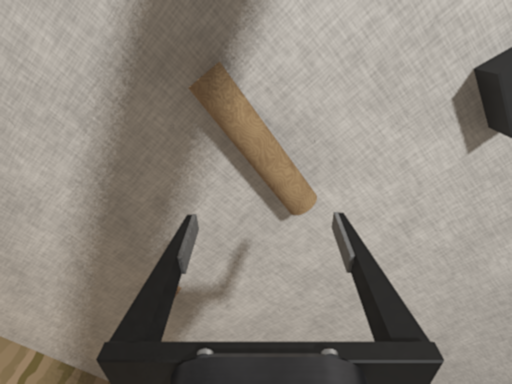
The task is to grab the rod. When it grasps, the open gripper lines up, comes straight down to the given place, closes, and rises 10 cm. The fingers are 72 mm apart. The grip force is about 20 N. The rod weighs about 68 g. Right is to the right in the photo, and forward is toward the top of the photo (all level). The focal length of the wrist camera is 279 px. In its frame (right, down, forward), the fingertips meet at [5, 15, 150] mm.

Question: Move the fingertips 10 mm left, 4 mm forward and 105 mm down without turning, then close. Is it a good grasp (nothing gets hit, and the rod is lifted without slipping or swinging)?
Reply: No

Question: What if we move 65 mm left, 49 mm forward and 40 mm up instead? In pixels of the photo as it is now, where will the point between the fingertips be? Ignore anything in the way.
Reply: [69, 172]

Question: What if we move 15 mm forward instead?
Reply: [265, 196]

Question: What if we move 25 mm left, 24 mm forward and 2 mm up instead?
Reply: [214, 183]

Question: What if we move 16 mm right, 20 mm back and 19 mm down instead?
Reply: [289, 227]
